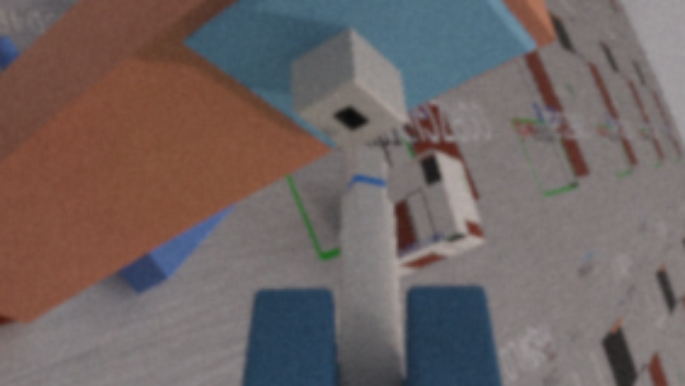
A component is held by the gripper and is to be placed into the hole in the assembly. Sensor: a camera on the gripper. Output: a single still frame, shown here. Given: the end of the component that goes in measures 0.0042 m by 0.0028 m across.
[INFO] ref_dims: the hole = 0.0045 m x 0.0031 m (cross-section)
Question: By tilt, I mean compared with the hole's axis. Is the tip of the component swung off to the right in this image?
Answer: Yes.
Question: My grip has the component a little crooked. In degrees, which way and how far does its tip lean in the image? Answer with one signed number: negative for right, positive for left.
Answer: -3.1°
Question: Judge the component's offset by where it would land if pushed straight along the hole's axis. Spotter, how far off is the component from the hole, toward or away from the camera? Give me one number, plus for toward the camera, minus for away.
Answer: -5 mm
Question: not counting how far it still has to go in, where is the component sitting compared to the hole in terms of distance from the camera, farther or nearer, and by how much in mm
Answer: farther, 5 mm
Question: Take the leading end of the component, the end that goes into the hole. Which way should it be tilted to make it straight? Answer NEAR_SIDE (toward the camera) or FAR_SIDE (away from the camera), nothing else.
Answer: NEAR_SIDE
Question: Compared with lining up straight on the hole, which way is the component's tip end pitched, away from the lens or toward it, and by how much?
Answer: Away from the lens, 5.6°
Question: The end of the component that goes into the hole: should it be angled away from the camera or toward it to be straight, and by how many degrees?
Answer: Toward the camera, 5.6°
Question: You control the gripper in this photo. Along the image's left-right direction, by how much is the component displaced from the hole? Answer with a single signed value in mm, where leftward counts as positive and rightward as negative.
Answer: -1 mm
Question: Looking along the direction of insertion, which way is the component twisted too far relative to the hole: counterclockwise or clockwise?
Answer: counterclockwise
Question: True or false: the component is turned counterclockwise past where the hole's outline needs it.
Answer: True
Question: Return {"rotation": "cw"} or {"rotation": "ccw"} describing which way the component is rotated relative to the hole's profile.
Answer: {"rotation": "ccw"}
